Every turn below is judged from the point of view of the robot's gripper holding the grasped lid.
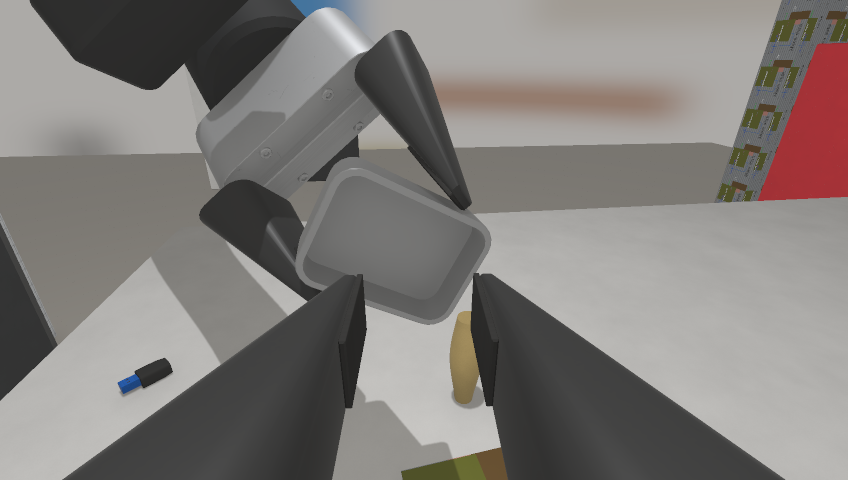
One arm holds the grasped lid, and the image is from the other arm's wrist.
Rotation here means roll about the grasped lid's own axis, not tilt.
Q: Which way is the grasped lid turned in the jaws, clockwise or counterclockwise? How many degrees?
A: 22 degrees clockwise
